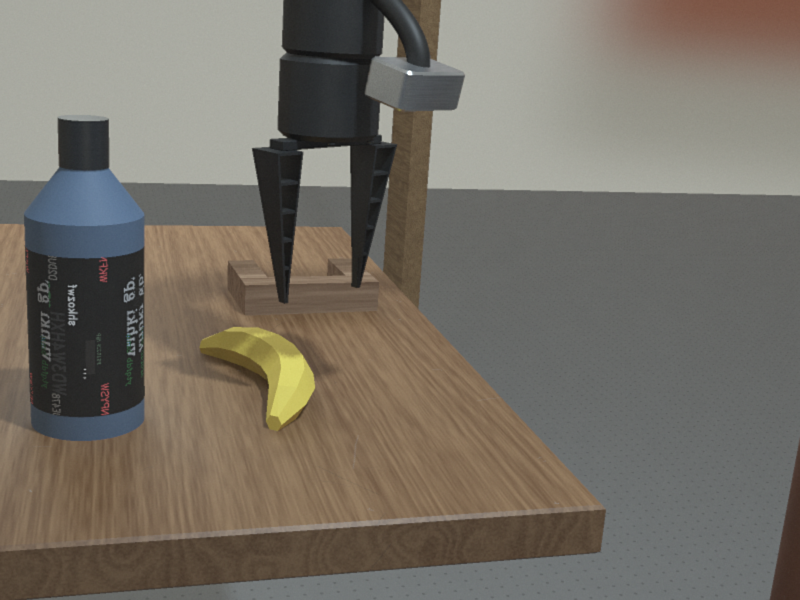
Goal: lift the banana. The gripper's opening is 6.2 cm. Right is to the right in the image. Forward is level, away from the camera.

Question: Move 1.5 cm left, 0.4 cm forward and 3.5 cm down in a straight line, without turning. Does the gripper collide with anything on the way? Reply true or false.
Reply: false
